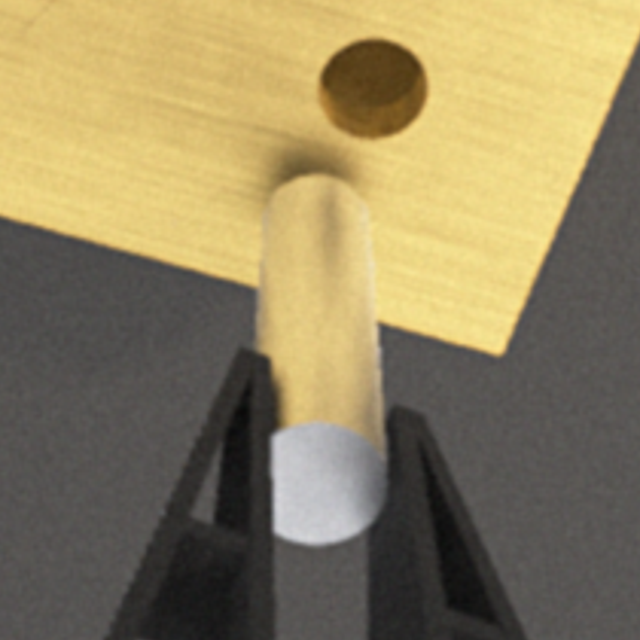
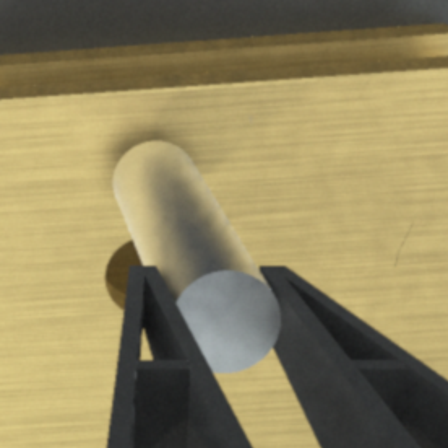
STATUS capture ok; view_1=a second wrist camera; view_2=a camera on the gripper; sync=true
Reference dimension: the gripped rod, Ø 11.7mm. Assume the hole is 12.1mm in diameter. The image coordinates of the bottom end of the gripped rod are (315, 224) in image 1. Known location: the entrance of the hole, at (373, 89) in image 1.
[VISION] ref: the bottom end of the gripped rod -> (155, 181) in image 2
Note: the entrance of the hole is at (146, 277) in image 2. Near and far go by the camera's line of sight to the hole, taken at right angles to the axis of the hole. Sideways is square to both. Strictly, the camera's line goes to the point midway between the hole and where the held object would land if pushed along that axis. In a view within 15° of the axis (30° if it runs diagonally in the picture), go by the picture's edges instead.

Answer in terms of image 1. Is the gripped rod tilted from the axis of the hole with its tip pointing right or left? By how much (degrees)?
right, 1°

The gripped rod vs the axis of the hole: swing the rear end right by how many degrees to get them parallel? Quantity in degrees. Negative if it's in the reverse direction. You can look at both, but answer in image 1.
1

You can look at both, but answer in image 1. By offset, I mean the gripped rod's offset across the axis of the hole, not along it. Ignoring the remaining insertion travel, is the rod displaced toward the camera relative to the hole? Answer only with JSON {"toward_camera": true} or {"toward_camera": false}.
{"toward_camera": false}

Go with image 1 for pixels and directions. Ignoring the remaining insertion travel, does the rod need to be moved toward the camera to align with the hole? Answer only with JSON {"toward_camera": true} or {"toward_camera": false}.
{"toward_camera": true}

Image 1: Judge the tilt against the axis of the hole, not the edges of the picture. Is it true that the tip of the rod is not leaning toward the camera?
Yes

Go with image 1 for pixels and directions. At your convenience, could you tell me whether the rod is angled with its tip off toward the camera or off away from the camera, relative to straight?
Away
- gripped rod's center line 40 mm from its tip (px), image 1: (317, 438)
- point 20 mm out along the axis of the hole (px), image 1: (384, 176)
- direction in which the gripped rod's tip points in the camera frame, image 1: [-0.02, -0.30, 0.95]
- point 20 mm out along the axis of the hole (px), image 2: (166, 333)
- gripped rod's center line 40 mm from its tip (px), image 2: (213, 297)
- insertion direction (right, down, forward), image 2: [0.03, -0.18, 0.98]
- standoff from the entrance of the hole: 4 mm
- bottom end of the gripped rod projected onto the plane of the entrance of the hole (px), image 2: (151, 173)
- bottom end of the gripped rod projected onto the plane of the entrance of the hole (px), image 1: (315, 206)

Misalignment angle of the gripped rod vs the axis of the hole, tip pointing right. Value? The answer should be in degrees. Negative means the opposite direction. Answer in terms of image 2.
-1
